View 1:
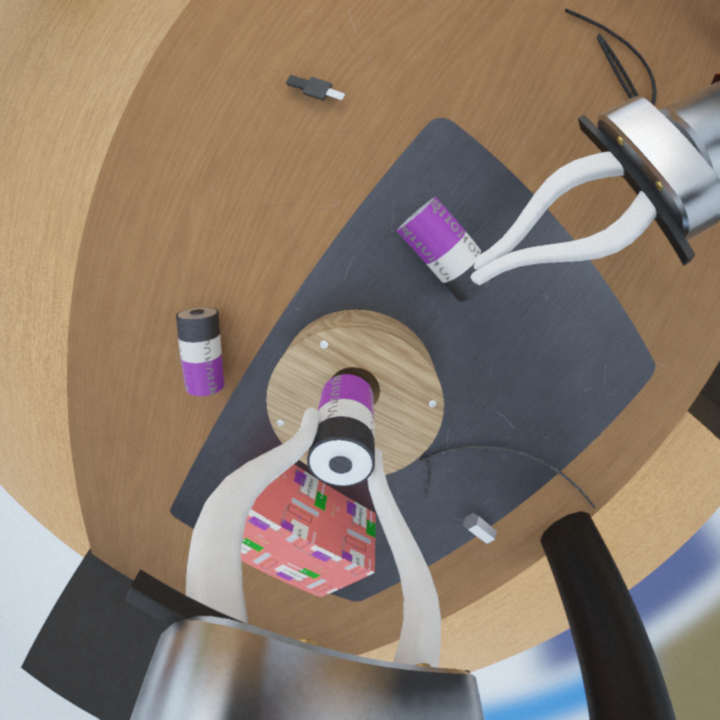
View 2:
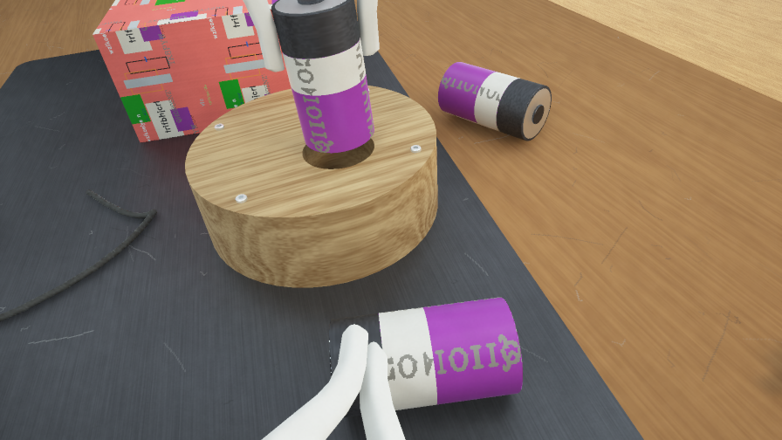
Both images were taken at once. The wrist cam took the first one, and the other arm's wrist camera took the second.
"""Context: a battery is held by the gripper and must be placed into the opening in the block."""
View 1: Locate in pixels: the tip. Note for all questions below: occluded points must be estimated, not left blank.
(347, 397)
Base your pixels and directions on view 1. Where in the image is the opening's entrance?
(353, 391)
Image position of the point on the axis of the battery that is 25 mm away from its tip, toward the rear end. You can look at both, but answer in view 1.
(345, 420)
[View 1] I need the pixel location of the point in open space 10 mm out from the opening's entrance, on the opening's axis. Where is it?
(352, 398)
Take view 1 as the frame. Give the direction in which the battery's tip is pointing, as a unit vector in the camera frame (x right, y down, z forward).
[0.02, -0.43, 0.90]
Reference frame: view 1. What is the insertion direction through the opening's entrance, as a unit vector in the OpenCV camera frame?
[0.05, -0.40, 0.91]
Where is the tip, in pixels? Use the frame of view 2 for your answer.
(339, 134)
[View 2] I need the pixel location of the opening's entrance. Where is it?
(338, 148)
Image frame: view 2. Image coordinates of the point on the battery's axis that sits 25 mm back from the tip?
(329, 84)
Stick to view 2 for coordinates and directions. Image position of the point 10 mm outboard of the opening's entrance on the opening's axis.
(335, 129)
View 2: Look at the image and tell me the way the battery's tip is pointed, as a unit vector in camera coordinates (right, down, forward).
[0.12, 0.76, 0.63]
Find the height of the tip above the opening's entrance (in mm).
5.3
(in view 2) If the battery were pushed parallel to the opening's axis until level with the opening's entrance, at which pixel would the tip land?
(341, 144)
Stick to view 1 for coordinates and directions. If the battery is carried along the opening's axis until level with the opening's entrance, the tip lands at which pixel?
(348, 392)
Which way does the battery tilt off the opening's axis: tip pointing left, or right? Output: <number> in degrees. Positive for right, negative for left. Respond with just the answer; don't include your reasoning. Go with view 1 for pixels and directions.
-2
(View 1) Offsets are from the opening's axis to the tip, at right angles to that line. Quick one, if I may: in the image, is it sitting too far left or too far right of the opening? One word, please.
left
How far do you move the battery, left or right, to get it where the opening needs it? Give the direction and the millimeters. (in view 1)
3.5 mm right
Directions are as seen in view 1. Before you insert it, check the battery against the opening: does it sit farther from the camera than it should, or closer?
Farther
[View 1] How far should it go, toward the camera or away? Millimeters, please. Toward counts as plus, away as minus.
+2.1 mm
